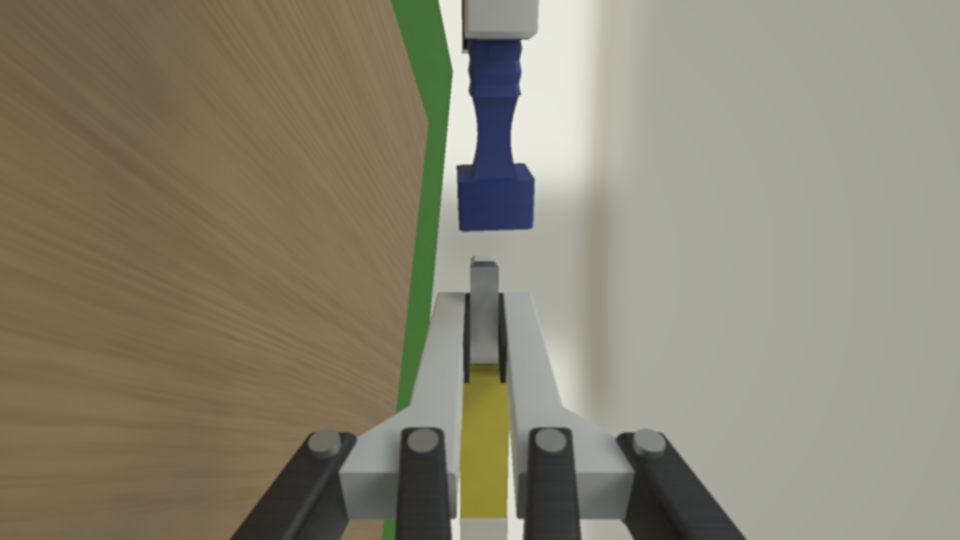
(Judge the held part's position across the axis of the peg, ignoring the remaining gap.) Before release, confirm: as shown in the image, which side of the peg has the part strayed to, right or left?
Right
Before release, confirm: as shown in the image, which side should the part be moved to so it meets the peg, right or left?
Left
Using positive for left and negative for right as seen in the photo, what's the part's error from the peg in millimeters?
-2.0 mm
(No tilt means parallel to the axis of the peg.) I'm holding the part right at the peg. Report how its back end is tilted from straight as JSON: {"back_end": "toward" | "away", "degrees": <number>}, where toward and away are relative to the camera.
{"back_end": "toward", "degrees": 7}
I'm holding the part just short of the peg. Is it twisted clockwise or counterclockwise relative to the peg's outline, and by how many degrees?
Counterclockwise, 3 degrees.
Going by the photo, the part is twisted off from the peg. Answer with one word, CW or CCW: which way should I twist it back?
CW
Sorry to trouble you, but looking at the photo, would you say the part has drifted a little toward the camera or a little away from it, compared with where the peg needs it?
toward
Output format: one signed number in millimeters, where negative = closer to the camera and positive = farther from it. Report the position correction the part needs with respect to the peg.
8.2
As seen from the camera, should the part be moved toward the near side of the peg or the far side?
far
